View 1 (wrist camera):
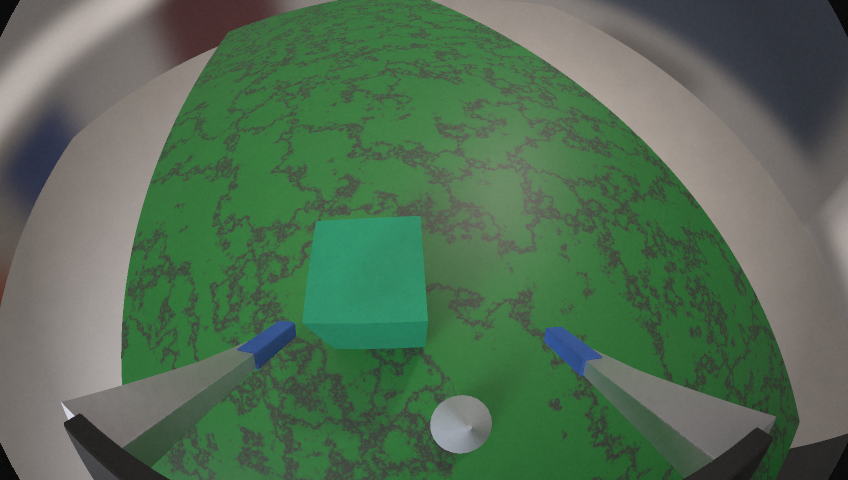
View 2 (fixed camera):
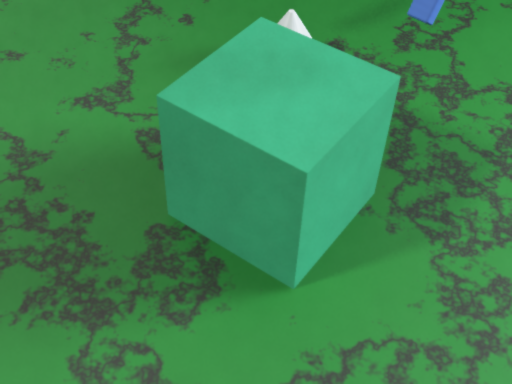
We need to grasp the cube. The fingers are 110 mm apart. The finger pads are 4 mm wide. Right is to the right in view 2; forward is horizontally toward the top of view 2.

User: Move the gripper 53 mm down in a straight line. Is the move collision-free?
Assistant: Yes.
